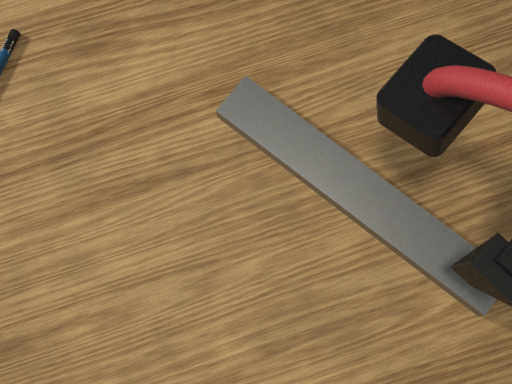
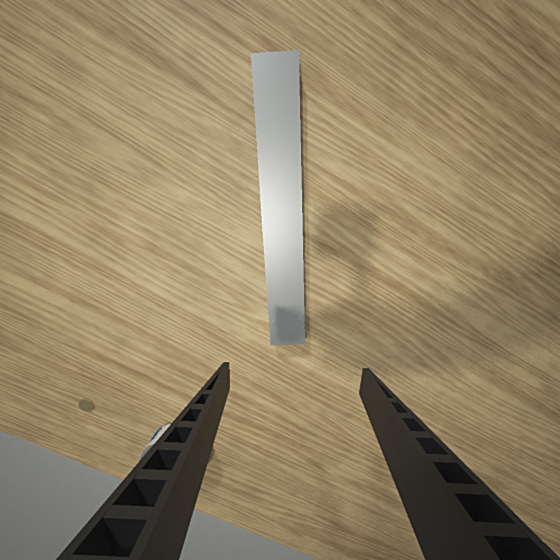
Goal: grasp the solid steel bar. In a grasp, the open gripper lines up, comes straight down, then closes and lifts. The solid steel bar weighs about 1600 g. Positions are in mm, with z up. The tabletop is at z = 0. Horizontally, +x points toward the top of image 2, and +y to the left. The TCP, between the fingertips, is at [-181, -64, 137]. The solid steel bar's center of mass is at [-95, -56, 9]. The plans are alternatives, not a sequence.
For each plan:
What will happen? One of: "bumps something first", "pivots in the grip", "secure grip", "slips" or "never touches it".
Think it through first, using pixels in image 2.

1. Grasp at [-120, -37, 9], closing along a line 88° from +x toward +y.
Open fingertips: [231, 245] and [299, 247]
Their height above the table: 9 mm
Way in: a finger hits the solid steel bar at [302, 256].
Answer: bumps something first

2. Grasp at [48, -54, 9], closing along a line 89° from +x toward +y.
Open fingertips: [239, 55] and [322, 55]
Their height above the table: 9 mm
Way in: clear.
The fingers overlap it by 9 mm from their tips.
Width at the pads: 40 mm
Once gripped, the pads press on it head-on.
Weight: about 1600 g
Center of mass: [282, 222], 138 mm horizontally from the middle of where it's gripped
That's more twist than the pads can resist.
Answer: pivots in the grip
